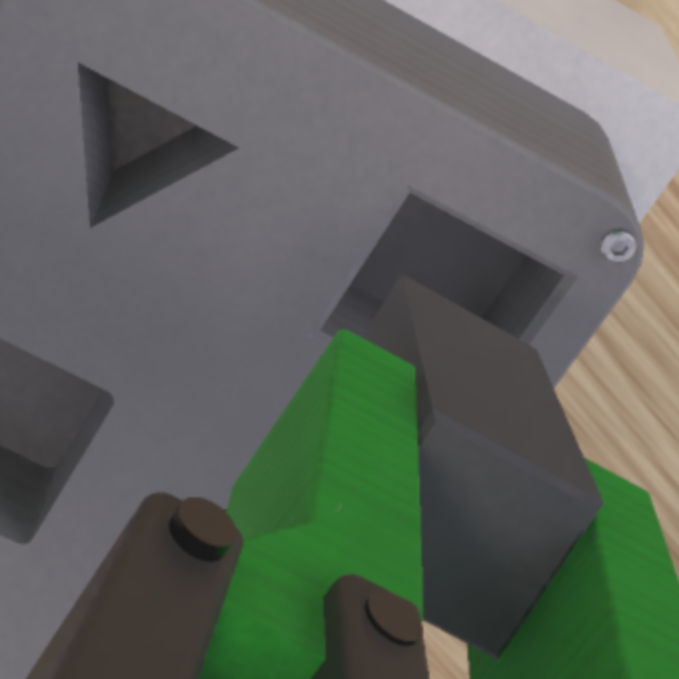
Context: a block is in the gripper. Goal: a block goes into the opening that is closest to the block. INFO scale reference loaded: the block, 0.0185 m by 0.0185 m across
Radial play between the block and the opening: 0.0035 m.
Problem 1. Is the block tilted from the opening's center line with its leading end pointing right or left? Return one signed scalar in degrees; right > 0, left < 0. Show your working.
Leading end at [427, 374]
30 mm back along its center line: [454, 488]
If it were straight, that would be at [435, 531]
The difference has a component of 21.4 px right
At about 10.08 px/mm, that's 21.4 / 10.08 = 2.1 mm
Its tail end leans asin(2.1 / 30) = 4° that way, so its leading end points left
So: -4
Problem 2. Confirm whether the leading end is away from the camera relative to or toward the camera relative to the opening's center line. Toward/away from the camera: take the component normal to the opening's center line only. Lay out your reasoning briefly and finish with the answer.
Leading end at [427, 374], opening at [441, 307]
Gap along the axis ≈ 37.0 mm
Pushed straight in, it lands at [420, 236]
Its miss has a component of 71.9 px toward the camera
Scale that way ≈ 6.28 px/mm
Offset = 71.9 / 6.28 = 11.4 mm
So: Toward
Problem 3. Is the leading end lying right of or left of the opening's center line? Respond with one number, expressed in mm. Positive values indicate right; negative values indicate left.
-2.2
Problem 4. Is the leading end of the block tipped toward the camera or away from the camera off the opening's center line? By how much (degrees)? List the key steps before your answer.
If it were straight, the block would be seen about 31° from end-on
It's seen about 22° from end-on
Its tail end leans 31 - 22 = 9° toward the camera, so its leading end points away from the camera
So: Away, 9 degrees
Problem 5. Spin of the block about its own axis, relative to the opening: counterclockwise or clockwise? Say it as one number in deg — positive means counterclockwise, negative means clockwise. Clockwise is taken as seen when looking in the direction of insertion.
-1
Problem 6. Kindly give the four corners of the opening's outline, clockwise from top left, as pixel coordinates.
[409, 196], [565, 279], [470, 412], [319, 334]
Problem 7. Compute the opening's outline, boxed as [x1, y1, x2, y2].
[319, 196, 565, 412]
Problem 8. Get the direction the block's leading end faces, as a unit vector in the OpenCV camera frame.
[-0.03, -0.22, 0.98]
